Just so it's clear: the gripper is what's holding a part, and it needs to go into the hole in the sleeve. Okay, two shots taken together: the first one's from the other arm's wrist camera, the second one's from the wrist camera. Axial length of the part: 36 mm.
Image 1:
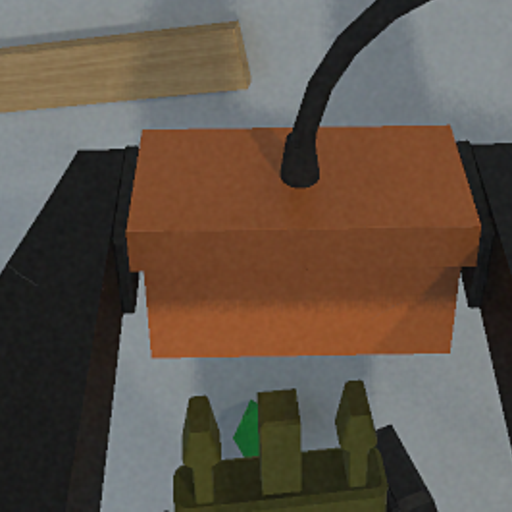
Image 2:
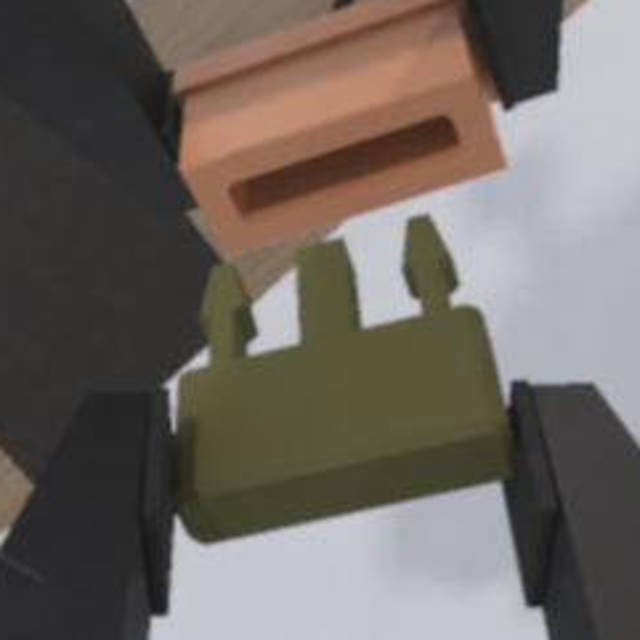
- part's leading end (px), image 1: (278, 405)
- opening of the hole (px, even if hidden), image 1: (298, 308)
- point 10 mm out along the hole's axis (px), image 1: (297, 354)
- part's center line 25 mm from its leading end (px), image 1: (280, 503)
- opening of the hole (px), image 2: (344, 170)
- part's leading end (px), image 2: (325, 258)
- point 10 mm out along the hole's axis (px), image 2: (348, 215)
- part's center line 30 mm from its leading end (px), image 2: (340, 443)
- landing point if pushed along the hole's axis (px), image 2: (319, 167)
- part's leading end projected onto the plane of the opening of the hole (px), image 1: (278, 318)
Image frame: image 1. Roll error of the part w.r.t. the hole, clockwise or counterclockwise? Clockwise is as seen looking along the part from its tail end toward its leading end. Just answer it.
clockwise
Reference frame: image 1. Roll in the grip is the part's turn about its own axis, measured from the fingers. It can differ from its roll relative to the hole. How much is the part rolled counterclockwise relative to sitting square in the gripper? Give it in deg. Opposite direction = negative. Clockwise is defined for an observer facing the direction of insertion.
16
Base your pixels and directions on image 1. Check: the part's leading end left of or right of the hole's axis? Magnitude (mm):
left, 2.8 mm
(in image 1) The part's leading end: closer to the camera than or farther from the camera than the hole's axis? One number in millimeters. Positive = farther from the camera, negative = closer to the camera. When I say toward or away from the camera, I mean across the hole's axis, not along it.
-1.9
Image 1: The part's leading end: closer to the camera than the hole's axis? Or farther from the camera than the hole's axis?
closer
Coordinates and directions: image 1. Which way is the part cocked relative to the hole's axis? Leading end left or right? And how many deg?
left, 1°
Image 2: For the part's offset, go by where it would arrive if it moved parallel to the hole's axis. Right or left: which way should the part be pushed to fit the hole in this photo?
It should be pushed to the right.
